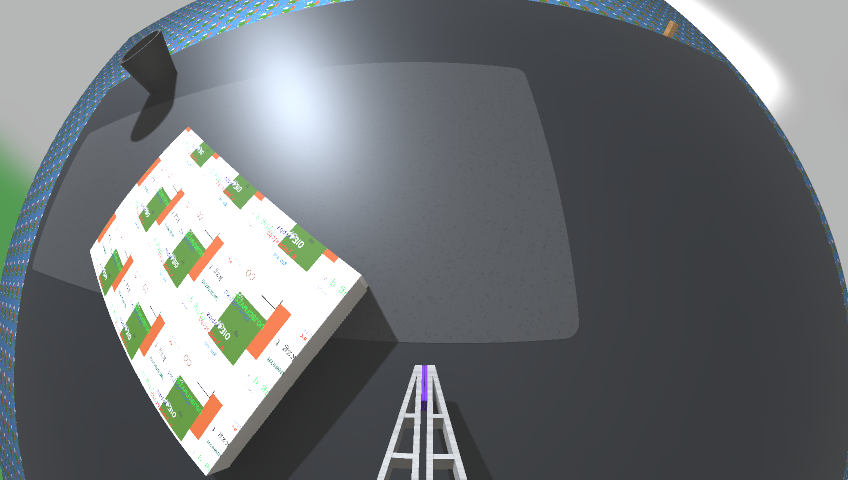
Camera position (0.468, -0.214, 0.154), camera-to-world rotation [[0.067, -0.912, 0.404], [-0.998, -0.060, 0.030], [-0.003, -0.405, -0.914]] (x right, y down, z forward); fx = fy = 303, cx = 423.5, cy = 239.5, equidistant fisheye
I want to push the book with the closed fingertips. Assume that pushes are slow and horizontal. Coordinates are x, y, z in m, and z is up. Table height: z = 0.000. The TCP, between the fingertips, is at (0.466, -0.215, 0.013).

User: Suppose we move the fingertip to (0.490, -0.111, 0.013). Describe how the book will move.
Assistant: It slides along with almost no turn.

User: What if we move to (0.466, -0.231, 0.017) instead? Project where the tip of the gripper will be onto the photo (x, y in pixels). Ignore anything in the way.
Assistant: (463, 372)

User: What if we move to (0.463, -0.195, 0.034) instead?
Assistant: (373, 374)
